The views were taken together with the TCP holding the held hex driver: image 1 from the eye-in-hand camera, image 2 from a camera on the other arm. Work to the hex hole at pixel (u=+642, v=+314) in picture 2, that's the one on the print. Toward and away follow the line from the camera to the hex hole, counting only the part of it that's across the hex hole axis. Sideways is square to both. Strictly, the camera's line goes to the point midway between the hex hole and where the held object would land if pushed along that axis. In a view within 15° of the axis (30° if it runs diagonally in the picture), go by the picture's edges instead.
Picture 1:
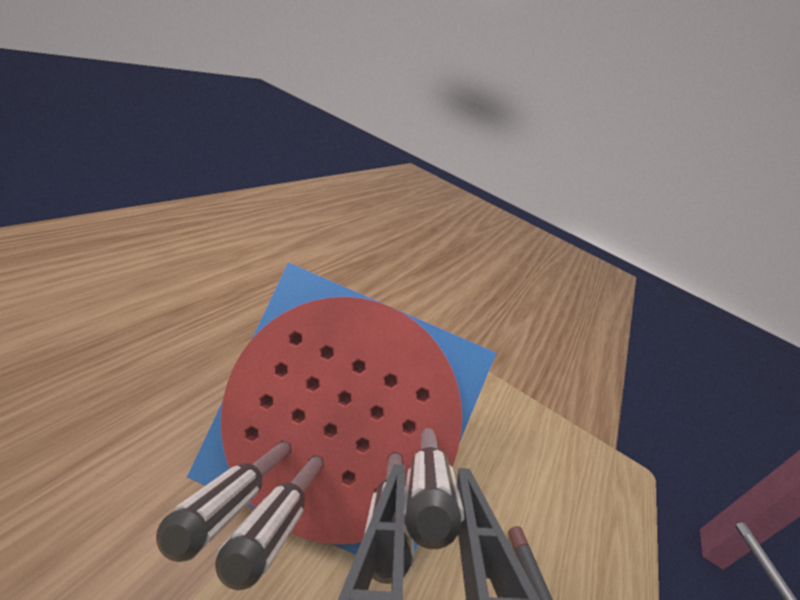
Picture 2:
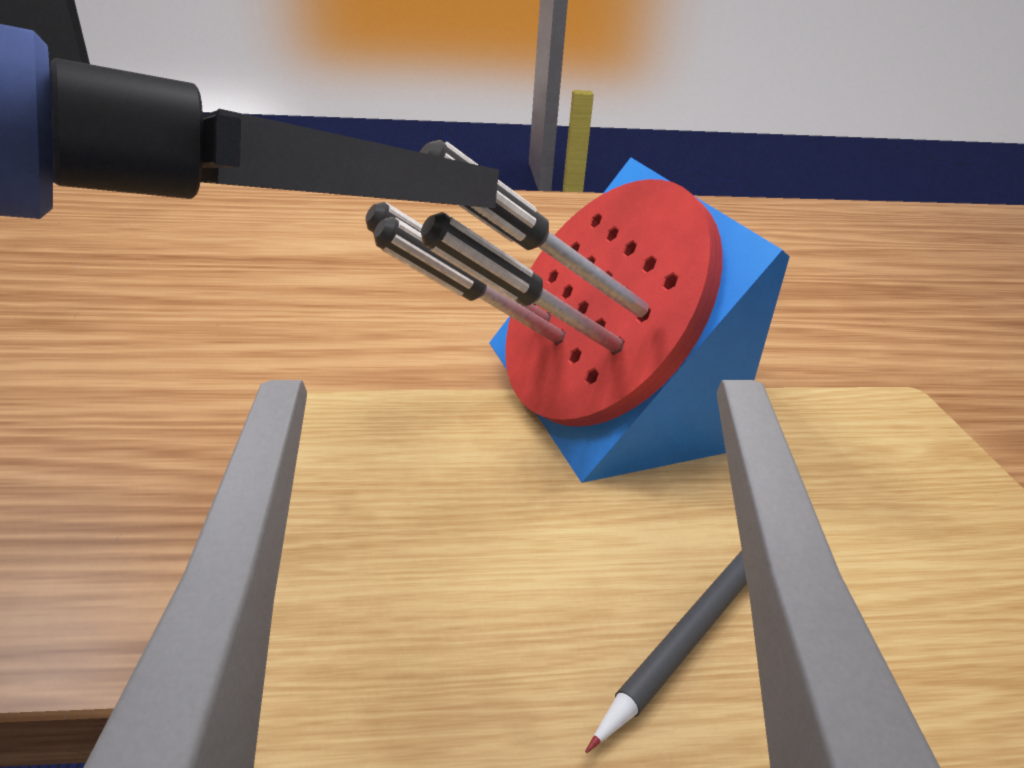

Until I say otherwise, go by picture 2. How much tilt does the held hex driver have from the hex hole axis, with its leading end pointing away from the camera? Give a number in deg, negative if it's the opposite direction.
-2.7
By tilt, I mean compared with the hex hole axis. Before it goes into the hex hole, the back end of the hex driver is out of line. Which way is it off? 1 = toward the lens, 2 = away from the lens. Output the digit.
2
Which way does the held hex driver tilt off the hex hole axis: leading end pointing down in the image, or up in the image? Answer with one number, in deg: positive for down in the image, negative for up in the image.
0.3
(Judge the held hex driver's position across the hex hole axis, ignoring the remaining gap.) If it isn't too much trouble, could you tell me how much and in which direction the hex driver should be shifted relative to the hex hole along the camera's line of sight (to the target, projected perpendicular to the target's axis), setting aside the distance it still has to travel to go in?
10.3 mm away from the camera
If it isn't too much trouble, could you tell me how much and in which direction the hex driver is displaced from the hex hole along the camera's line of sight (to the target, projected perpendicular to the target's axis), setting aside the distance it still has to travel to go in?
10.3 mm toward the camera
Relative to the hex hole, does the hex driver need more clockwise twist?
Yes.
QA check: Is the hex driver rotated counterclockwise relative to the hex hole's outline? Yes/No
Yes
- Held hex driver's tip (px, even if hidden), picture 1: x=428, y=434
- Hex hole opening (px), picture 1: x=409, y=427
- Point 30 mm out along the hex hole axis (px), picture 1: x=409, y=438
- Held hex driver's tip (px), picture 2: x=643, y=310
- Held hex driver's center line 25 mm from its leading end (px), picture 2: x=606, y=284
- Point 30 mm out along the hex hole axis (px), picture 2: x=601, y=285
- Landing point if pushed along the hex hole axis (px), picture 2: x=656, y=320
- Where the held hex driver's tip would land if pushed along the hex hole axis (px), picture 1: x=427, y=431
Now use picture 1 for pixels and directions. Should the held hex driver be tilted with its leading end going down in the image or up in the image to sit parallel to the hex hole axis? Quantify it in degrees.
1.1 degrees up
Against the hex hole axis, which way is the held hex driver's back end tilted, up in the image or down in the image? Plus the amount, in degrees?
1.1 degrees up
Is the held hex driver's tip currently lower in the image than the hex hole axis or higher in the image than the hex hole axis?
Lower
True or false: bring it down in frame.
False
